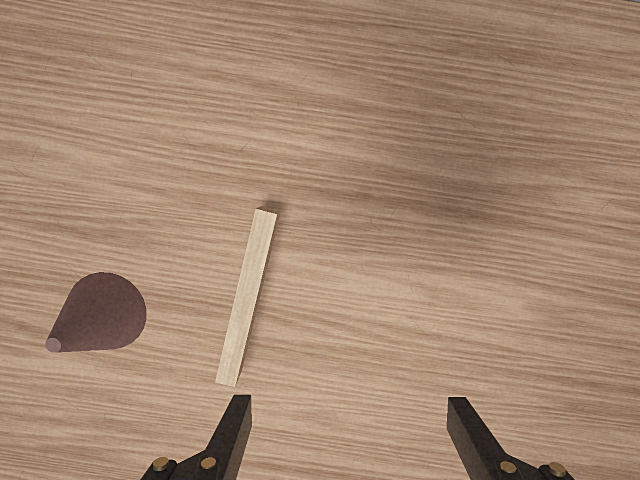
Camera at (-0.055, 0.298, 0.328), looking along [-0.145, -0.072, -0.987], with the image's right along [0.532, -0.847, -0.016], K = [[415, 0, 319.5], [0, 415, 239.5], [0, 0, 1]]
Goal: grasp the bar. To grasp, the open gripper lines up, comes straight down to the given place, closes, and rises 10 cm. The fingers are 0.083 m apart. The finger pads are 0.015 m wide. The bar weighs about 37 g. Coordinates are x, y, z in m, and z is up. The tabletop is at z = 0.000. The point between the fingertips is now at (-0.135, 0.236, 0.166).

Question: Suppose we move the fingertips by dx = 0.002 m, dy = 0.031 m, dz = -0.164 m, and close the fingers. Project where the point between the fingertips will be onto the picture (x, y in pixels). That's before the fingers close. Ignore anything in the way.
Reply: (307, 275)

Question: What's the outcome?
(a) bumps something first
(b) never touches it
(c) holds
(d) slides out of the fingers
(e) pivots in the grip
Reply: a

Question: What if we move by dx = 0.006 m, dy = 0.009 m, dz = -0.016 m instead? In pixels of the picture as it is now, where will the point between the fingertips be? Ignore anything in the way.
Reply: (338, 373)

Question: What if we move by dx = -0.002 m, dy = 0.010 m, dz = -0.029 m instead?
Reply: (327, 371)

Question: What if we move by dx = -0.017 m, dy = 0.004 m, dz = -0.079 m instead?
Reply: (321, 357)

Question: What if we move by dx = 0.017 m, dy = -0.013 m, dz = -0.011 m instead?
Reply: (393, 383)
